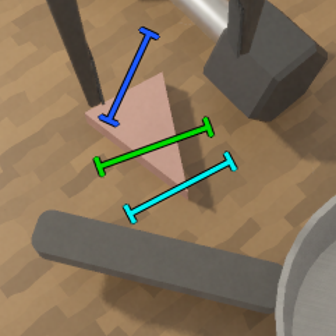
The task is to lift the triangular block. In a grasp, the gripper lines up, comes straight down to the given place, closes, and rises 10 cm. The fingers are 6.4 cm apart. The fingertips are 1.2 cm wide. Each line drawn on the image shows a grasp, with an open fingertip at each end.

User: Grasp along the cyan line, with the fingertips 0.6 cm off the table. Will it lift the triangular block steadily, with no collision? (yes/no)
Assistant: yes
